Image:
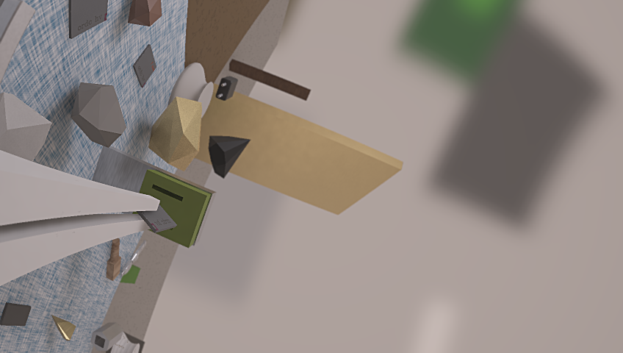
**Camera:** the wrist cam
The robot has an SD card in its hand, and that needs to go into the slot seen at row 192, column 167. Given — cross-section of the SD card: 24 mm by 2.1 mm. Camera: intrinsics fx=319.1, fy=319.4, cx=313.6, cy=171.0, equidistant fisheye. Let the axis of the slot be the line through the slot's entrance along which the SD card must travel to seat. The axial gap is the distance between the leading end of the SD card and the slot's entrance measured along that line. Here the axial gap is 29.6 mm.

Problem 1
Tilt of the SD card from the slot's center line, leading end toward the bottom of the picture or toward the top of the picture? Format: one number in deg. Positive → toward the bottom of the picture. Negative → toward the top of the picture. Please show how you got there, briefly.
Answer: Leading end at (163, 211)
30 mm back along its center line: (142, 214)
If it were straight, that would be at (145, 218)
The difference has a component of 4.3 px toward the top of the picture
At about 1.9 px/mm, that's 4.3 / 1.9 = 2.3 mm
Its rear end leans asin(2.3 / 30) = 4° that way, so its leading end points toward the bottom of the picture
Answer: 4

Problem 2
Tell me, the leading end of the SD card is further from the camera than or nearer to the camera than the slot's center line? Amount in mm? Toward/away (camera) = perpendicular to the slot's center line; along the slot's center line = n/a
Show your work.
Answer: Leading end at (163, 211), slot at (167, 192)
Gap along the axis ≈ 29.6 mm
Pushed straight in, it lands at (177, 206)
Its miss has a component of 5.8 px nearer to the camera
Scale that way ≈ 1.3 px/mm
Offset = 5.8 / 1.3 = 4.5 mm
Answer: 4.5 mm nearer

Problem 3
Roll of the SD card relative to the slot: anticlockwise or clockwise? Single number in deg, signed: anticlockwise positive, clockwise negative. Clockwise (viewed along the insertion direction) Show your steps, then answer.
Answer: Across its leading end, its midline runs from (151, 197) to (176, 226)
Matched to the slot, that would run from (147, 204) to (180, 219)
So it's rolled about 24° clockwise
Answer: -24

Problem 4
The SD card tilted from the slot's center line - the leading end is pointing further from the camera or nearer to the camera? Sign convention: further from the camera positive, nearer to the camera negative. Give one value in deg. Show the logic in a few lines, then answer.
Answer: If it were straight, the SD card would be seen about 21° from end-on
It's seen about 23° from end-on
Its rear end leans 23 - 21 = 2° further from the camera, so its leading end points nearer to the camera
Answer: -2

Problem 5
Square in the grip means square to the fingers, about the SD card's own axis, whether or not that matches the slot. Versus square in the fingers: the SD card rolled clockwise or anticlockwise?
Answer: clockwise

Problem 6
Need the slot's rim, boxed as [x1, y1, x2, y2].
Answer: [151, 184, 183, 201]

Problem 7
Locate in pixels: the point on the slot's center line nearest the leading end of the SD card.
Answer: (152, 195)
